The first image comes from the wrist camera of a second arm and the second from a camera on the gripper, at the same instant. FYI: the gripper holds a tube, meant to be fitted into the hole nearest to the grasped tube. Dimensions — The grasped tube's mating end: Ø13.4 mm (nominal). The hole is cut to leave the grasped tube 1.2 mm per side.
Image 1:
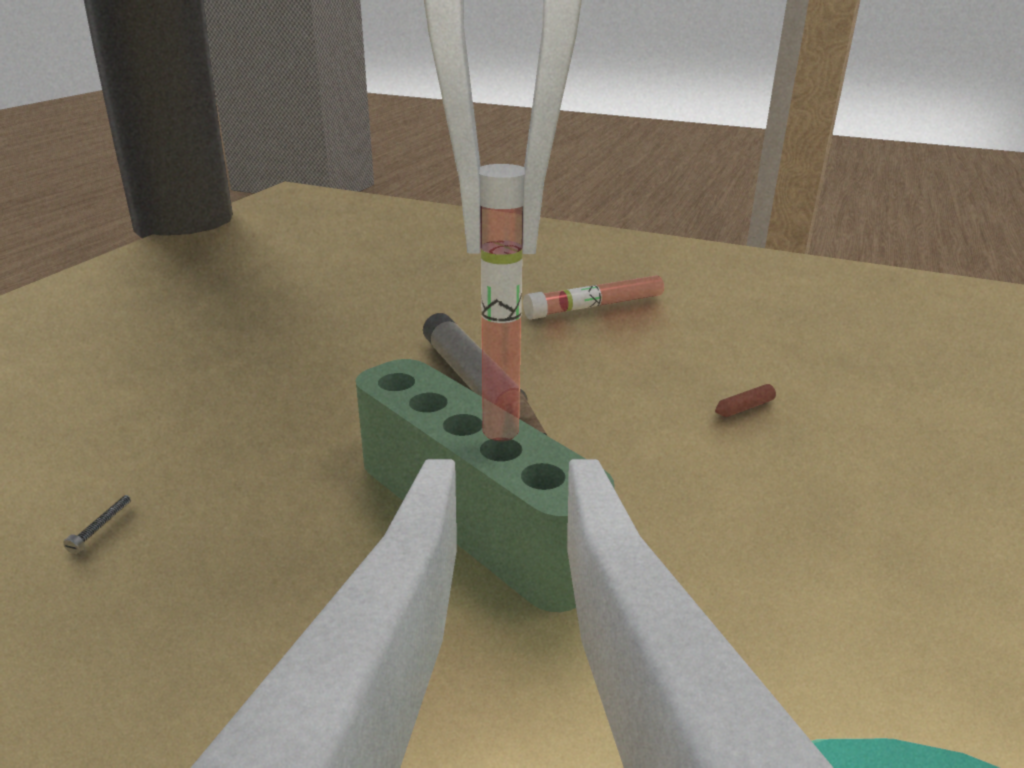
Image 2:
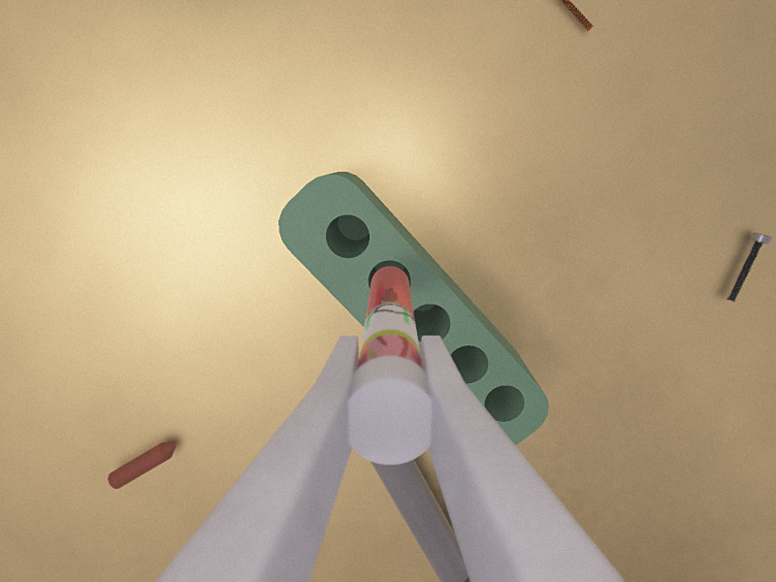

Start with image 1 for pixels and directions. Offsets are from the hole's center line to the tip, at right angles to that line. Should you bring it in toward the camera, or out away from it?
Out away from it
